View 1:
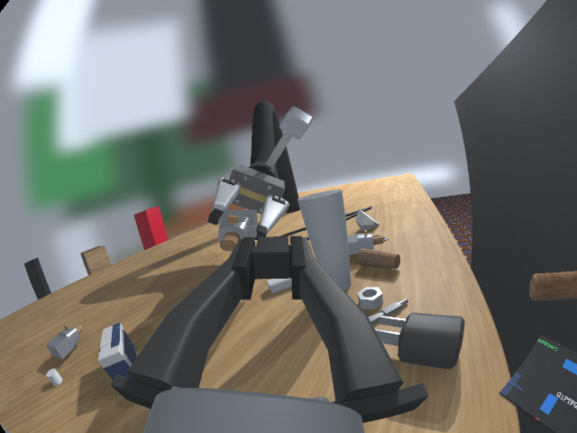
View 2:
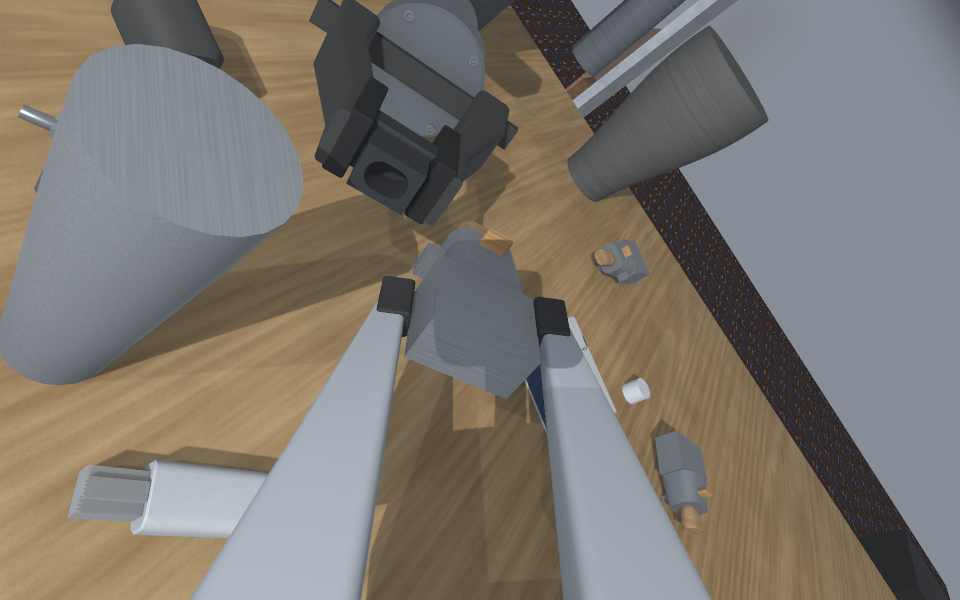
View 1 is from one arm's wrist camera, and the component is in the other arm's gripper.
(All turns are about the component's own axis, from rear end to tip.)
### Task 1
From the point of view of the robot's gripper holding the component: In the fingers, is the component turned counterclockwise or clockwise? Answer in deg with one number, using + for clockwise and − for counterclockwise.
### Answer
21
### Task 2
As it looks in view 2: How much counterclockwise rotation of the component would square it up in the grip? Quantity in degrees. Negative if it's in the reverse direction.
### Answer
21
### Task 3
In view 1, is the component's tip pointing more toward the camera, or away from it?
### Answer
Toward
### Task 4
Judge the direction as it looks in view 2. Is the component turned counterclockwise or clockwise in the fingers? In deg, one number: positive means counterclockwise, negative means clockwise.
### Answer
-21
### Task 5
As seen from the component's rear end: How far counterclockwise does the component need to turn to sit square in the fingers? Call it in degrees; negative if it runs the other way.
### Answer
21
